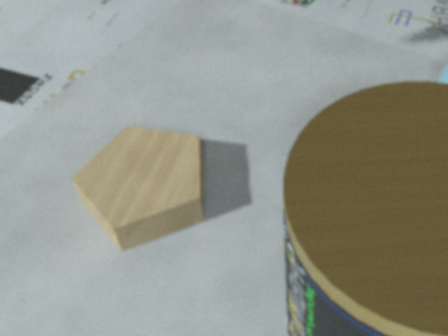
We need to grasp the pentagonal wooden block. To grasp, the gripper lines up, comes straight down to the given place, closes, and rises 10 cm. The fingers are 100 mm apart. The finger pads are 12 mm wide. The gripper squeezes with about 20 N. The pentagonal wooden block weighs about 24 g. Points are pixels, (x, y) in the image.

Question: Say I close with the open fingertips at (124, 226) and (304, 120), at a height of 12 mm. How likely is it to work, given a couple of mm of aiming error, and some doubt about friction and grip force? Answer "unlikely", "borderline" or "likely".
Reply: unlikely
